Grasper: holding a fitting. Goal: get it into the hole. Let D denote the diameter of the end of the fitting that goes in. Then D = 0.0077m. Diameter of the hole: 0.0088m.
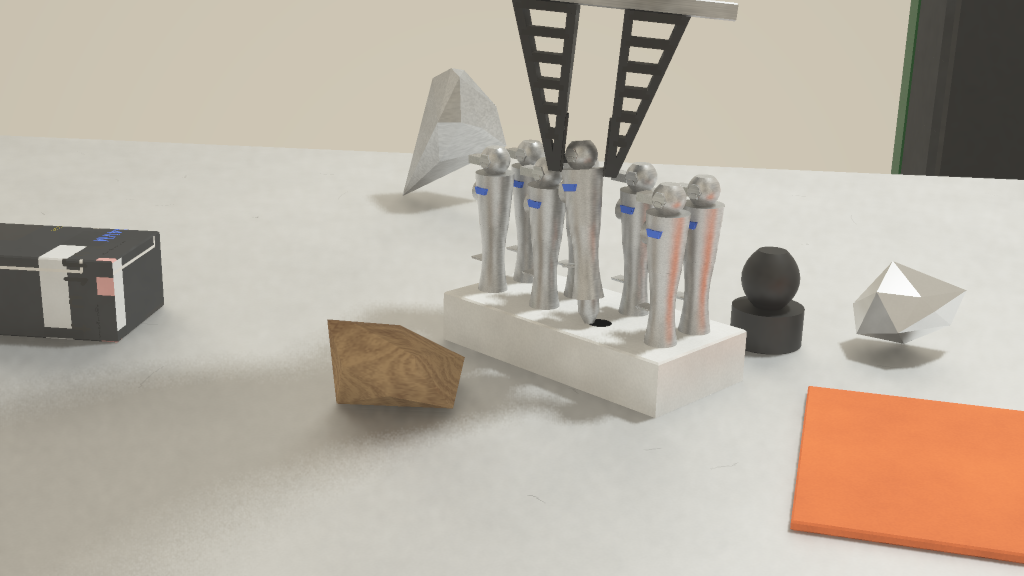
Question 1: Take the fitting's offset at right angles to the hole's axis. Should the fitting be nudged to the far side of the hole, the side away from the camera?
Yes
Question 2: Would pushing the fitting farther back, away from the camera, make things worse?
No
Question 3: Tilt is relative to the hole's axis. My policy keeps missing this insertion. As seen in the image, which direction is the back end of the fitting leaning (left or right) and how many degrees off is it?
Left, 5.1 degrees
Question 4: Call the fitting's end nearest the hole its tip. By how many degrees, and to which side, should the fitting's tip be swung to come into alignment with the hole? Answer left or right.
5.1 degrees, left
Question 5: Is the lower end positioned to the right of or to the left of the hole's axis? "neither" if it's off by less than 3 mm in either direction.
Left
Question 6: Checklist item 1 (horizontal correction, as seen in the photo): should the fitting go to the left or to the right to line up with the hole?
Right
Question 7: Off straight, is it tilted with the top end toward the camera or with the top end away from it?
Top away
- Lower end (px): (589, 322)
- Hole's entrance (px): (599, 323)
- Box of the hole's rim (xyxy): [587, 319, 612, 327]
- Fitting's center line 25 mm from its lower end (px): (586, 253)
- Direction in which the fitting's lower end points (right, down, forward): [0.05, 0.99, 0.15]
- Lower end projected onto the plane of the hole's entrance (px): (589, 324)
